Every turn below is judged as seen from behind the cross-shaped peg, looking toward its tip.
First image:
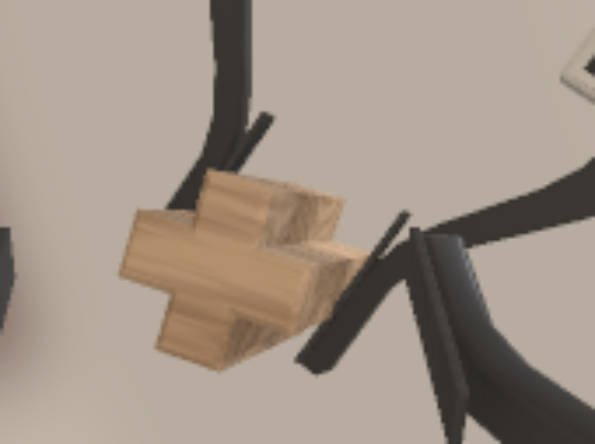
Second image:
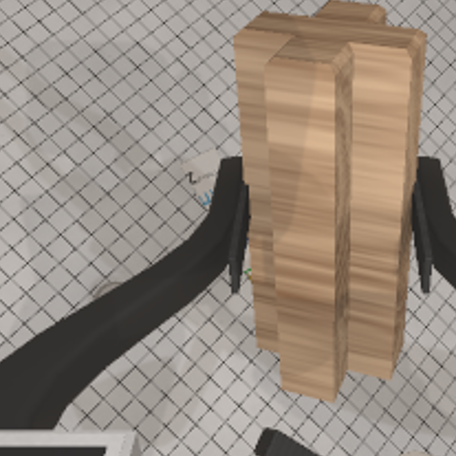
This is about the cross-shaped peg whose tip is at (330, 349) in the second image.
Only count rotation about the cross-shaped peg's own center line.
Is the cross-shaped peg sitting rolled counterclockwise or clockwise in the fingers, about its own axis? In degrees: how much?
clockwise, 18°
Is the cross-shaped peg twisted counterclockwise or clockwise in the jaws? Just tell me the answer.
clockwise
